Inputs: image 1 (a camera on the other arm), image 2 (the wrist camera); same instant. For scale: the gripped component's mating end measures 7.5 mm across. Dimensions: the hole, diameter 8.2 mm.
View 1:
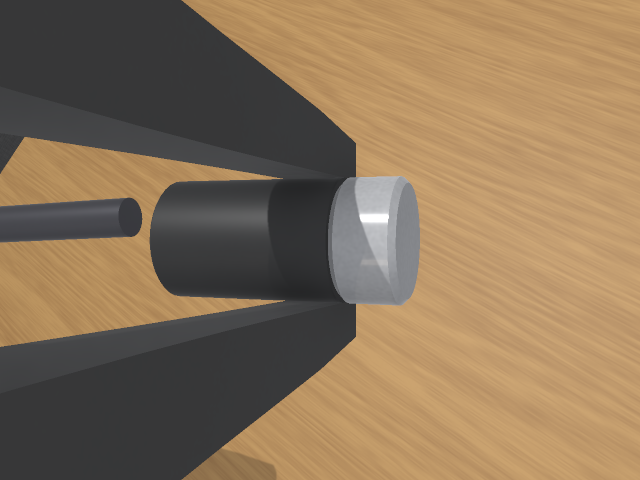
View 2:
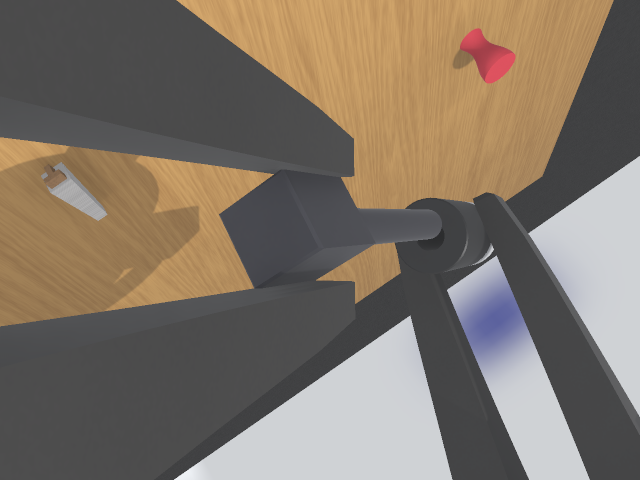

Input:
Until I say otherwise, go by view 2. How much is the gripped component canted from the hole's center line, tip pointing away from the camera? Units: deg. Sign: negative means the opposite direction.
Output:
-2.5

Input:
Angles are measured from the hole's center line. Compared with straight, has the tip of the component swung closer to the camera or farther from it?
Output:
closer

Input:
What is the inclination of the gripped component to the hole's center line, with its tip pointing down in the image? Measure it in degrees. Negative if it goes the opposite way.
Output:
-0.5

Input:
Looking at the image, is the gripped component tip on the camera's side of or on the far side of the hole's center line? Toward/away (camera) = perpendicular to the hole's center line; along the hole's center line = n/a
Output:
camera's side

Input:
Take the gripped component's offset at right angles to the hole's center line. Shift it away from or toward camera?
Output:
Away
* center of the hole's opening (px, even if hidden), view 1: (181, 238)
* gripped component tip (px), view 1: (130, 217)
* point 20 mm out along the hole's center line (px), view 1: (90, 238)
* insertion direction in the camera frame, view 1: [0.94, 0.01, -0.33]
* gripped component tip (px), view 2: (427, 224)
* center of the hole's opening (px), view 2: (429, 236)
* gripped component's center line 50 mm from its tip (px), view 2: (340, 227)
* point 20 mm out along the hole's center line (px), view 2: (406, 237)
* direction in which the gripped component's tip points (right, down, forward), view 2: [0.47, -0.03, 0.88]
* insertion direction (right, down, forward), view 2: [0.43, -0.02, 0.90]
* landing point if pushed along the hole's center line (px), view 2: (440, 224)
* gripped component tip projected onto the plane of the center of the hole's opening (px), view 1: (186, 217)
